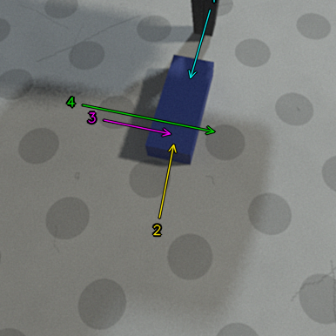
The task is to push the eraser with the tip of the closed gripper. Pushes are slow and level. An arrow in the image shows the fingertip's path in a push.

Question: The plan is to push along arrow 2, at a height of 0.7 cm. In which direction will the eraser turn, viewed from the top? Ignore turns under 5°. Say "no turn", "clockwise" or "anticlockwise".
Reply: no turn
